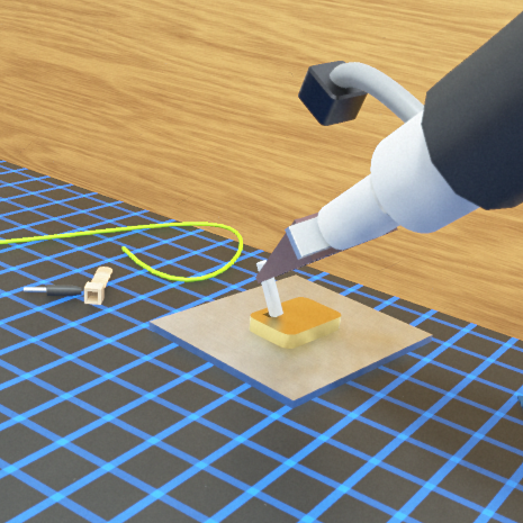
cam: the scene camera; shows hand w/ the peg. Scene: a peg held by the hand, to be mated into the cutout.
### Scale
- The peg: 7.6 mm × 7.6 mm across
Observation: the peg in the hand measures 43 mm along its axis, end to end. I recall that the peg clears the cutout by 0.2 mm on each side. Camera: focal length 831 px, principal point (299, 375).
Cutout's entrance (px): (269, 314)
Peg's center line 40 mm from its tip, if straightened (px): (281, 267)
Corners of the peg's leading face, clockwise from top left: (270, 316), (277, 313), (283, 314), (275, 317)
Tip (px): (276, 315)

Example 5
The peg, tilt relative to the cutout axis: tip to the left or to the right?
Right

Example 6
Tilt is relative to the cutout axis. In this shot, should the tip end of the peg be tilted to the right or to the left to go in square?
It should be tilted to the left.
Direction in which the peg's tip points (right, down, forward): [0.23, 0.91, 0.34]
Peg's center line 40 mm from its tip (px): (264, 265)

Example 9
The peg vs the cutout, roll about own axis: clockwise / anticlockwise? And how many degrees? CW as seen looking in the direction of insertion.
Can't tell exactly from this view: probably between 19 degrees clockwise and 34 degrees anticlockwise. A closer look or another angle would help.
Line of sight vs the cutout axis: 66 degrees
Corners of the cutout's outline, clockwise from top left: (262, 313), (269, 311), (276, 315), (269, 317)

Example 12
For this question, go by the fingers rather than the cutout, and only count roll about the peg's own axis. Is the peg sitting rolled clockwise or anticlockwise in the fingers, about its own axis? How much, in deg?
Hard to tell from this view: somewhere between 41 degrees clockwise and 13 degrees anticlockwise. I'd look again from closer, or from another side.

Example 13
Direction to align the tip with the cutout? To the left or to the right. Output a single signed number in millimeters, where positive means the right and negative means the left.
-6

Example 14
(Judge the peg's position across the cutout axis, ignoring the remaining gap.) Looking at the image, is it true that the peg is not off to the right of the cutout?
No

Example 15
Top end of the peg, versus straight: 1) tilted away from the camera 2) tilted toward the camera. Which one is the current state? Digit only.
1

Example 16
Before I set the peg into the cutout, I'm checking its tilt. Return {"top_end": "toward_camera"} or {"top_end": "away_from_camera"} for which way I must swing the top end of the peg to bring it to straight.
{"top_end": "toward_camera"}
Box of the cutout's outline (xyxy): [262, 311, 276, 317]
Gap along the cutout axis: 2 mm

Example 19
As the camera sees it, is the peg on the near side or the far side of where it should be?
the near side

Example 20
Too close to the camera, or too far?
Too close.
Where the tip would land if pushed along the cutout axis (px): (276, 317)
